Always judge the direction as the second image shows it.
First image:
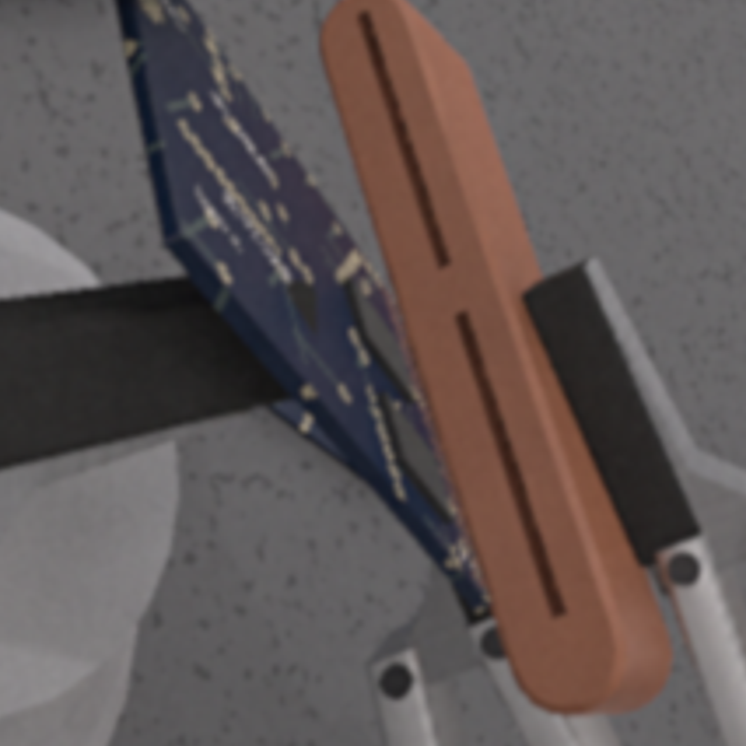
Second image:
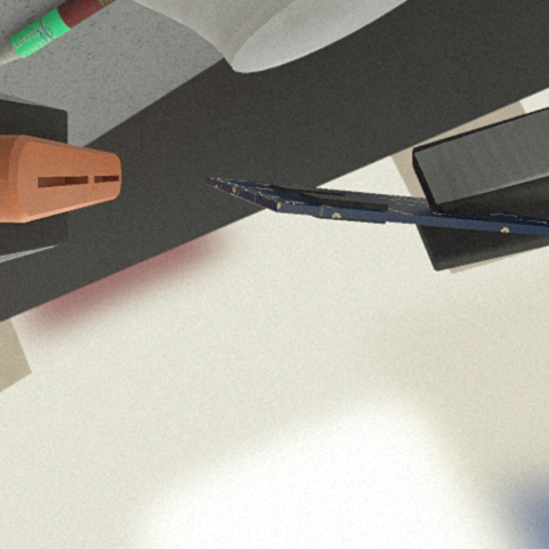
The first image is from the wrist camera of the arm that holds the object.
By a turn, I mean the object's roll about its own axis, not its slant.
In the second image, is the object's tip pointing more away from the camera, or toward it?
Toward
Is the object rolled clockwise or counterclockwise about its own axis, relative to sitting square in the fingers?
Clockwise
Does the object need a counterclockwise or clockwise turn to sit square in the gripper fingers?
Counterclockwise
